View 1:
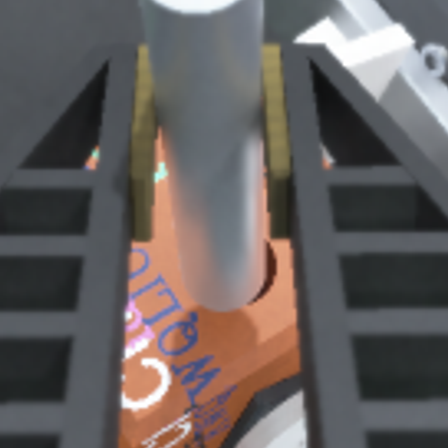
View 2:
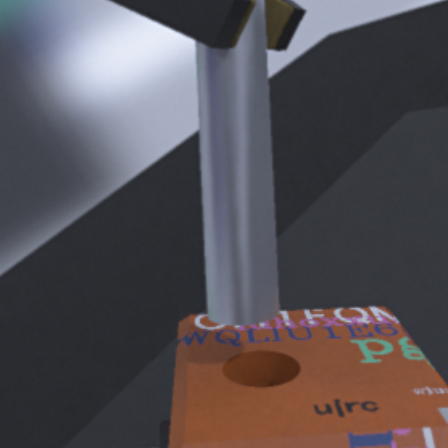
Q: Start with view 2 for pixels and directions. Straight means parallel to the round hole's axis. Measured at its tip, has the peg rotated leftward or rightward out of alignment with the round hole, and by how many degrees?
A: Rightward, 2°
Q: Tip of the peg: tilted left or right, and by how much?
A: Right by 2°
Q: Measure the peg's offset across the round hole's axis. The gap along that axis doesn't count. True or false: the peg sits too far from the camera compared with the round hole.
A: True
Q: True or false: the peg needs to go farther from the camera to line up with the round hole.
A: False
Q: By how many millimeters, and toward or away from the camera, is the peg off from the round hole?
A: 2.6 mm away from the camera.
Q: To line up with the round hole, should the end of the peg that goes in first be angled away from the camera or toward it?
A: away
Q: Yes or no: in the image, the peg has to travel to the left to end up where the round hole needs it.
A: No
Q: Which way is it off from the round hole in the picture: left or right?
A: Left
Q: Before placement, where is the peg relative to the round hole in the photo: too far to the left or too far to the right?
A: It's too far to the left.
